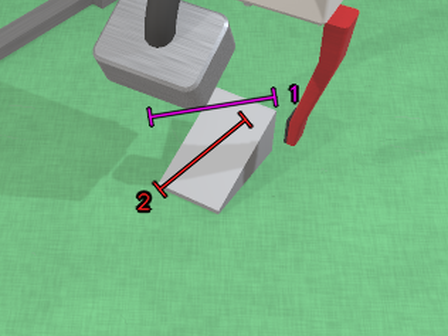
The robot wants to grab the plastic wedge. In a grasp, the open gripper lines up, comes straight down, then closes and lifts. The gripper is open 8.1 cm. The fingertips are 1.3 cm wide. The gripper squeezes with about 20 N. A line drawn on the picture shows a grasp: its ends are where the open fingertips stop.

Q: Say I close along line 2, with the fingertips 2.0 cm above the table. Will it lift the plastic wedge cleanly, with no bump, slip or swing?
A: No
